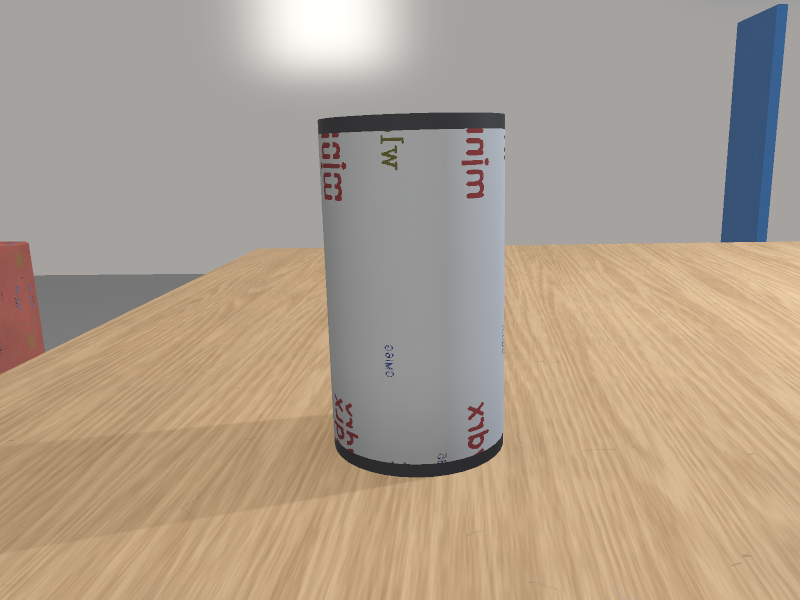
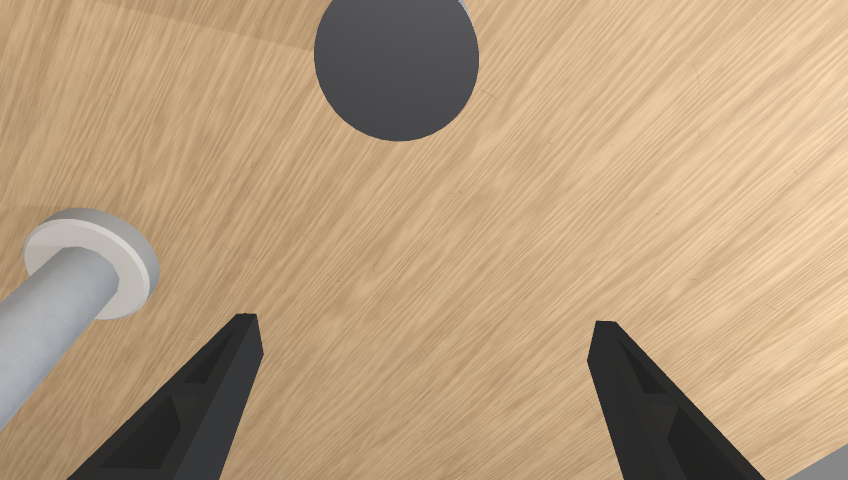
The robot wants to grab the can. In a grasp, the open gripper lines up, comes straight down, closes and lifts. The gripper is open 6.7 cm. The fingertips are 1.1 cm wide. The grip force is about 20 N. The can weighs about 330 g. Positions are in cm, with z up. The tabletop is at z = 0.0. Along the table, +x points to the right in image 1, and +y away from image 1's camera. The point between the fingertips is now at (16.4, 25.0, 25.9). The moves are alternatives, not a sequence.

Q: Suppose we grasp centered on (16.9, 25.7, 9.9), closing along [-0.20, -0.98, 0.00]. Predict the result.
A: It slips out as the fingers close.

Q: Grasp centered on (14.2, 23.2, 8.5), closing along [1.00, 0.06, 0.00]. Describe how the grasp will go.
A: It slips out as the fingers close.

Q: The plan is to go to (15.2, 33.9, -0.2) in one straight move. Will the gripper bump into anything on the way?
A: Yes
